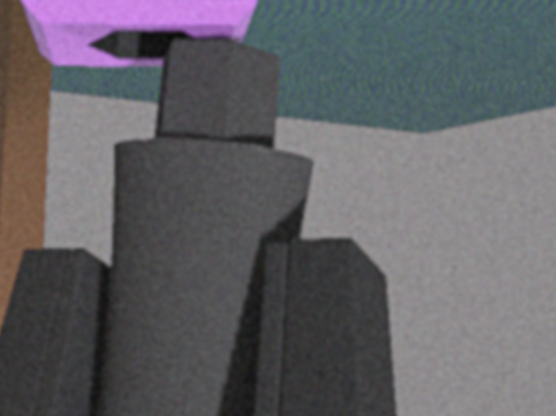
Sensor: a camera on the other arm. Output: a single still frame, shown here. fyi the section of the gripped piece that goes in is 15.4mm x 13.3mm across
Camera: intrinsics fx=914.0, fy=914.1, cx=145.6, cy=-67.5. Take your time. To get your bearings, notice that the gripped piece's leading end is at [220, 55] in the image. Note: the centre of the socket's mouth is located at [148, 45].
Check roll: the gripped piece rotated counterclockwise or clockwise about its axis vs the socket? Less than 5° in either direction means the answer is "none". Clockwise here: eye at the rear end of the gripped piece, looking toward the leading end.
counterclockwise
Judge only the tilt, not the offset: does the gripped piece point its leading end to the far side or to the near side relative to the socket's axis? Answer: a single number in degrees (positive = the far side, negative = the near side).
1
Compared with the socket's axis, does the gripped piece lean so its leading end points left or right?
right
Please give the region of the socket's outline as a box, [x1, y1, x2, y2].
[89, 29, 208, 59]
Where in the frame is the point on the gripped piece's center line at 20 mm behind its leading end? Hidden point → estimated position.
[204, 222]
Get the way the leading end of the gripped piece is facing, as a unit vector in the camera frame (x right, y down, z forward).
[0.13, -0.91, 0.39]
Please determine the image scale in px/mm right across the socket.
8.0
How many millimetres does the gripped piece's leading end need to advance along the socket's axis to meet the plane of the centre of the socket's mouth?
1.2 mm
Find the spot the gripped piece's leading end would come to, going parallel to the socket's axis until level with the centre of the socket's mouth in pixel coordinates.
[220, 45]
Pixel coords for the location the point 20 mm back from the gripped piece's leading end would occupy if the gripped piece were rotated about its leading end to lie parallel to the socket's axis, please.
[225, 224]
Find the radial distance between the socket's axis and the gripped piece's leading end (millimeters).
8.9
